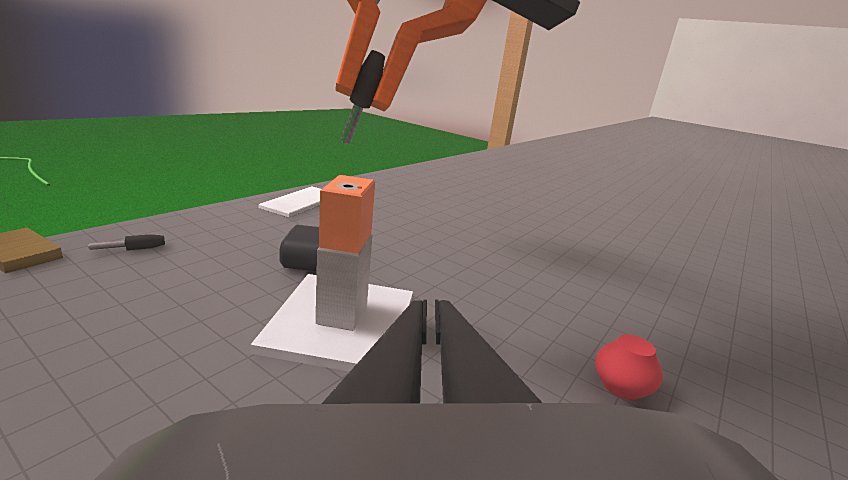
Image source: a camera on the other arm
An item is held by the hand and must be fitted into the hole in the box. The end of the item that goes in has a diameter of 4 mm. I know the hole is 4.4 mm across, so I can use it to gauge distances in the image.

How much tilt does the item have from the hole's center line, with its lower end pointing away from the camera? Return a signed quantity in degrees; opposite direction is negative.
14.6

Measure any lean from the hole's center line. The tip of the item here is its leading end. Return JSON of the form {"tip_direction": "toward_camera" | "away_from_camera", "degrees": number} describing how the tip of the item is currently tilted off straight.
{"tip_direction": "away_from_camera", "degrees": 14.6}

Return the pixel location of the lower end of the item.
(345, 142)

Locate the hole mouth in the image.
(348, 186)

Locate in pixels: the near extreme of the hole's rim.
(348, 187)

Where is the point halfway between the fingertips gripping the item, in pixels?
(361, 98)

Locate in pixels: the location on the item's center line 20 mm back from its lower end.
(361, 98)

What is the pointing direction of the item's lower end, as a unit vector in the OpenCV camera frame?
[-0.41, 0.74, 0.53]

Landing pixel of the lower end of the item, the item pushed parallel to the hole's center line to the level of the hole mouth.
(343, 186)

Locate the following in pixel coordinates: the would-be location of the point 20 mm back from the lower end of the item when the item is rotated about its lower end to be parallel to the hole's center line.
(347, 91)

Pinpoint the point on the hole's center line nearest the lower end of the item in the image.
(350, 142)
